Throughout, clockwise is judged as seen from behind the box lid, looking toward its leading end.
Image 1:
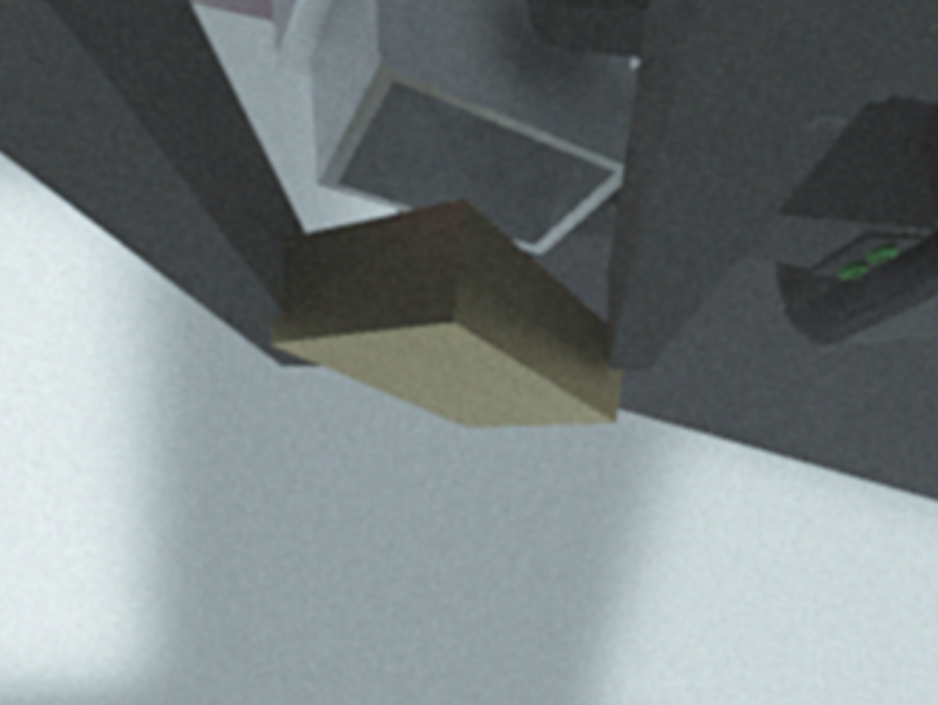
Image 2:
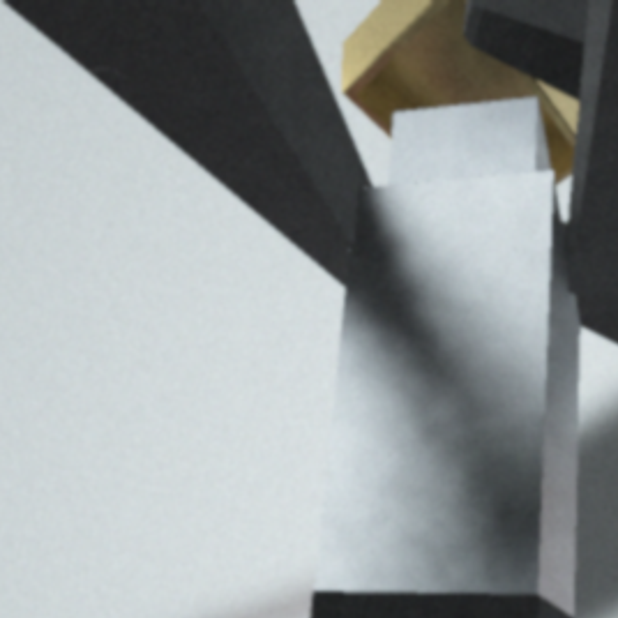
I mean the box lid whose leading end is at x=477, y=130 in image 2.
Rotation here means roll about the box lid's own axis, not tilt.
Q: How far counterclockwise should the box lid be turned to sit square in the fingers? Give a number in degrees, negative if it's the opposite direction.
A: -31
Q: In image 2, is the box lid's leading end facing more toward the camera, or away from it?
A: Toward
